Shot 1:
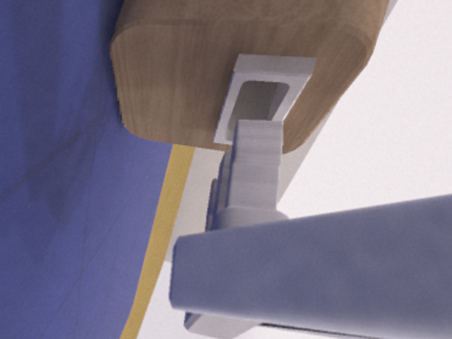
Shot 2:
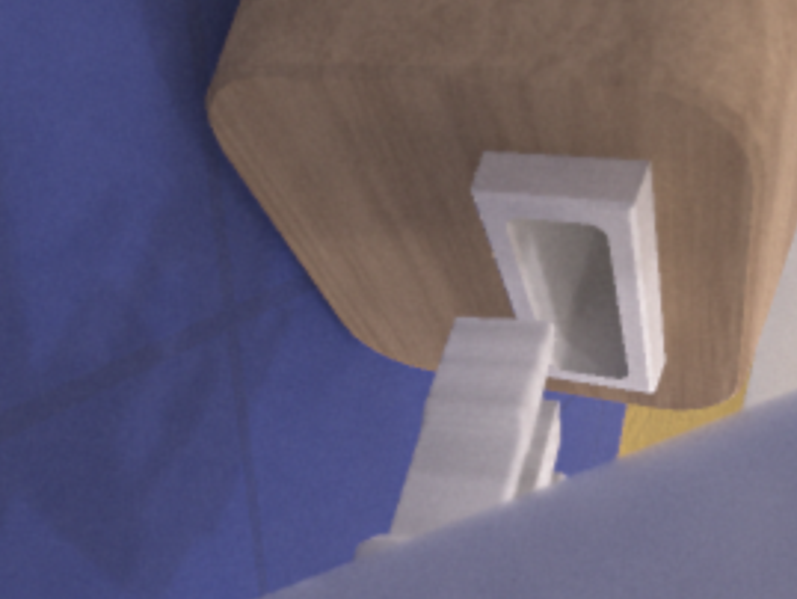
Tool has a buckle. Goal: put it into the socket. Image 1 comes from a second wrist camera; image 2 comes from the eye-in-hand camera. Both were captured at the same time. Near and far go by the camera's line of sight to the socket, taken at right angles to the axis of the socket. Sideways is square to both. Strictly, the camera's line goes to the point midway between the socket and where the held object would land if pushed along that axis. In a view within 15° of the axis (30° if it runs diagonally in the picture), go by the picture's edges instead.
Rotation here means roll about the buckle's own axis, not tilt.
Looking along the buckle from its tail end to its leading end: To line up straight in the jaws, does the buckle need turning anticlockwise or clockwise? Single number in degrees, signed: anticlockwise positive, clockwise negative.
34
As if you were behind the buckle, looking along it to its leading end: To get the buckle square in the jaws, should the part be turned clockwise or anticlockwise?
anticlockwise
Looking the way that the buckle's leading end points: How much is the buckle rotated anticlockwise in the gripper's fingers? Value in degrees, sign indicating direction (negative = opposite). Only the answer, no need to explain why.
-34
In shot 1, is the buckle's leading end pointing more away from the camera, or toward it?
away
